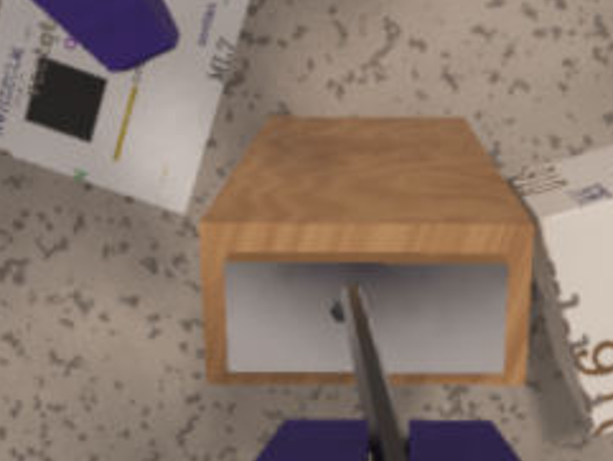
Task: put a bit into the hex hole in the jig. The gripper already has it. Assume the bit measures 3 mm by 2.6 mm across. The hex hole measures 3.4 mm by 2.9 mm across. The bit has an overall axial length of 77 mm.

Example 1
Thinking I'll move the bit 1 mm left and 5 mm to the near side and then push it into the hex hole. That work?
No. That move goes the wrong way. Swing the bit's rear end 3 deg left and 6 deg to the far side, pivoting on its tip. Move the bit 1 mm left and 5 mm to the far side. Then slide it straight in.
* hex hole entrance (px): (341, 311)
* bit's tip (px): (351, 294)
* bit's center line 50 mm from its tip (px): (376, 395)
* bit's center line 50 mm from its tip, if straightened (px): (344, 446)
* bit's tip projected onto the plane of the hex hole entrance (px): (352, 276)
